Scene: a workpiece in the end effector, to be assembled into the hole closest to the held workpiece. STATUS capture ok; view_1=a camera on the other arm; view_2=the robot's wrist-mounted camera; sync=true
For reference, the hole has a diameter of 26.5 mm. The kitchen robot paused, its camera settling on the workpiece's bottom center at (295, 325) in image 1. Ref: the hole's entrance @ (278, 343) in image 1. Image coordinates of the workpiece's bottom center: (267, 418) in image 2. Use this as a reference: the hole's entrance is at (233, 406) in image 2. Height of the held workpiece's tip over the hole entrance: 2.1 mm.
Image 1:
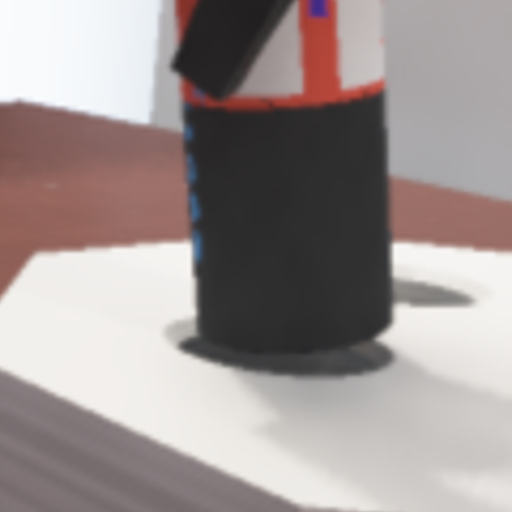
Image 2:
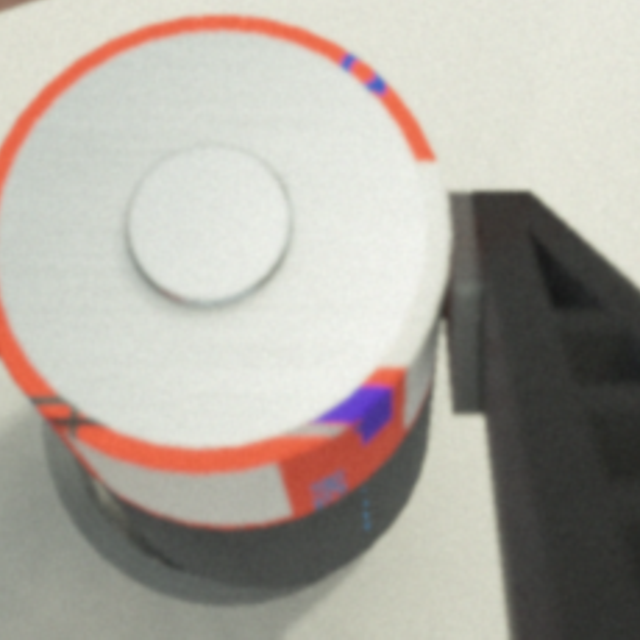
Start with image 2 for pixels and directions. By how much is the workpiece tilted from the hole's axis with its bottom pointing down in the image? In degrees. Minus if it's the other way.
7
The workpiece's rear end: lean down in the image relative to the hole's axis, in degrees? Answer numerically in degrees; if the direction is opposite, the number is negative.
-7
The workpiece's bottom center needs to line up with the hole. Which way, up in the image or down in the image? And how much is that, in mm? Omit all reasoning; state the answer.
up, 1 mm
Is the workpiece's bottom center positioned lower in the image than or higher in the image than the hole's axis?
lower
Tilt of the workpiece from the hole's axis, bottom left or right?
right
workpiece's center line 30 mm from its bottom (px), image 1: (283, 99)
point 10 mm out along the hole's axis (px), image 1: (286, 268)
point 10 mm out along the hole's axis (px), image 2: (235, 395)
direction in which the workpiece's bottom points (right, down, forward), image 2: [0.00, 0.43, 0.90]
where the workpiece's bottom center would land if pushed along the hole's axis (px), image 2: (266, 420)
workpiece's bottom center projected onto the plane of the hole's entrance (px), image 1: (293, 340)
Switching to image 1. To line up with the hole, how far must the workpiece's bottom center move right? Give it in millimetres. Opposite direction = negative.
-2
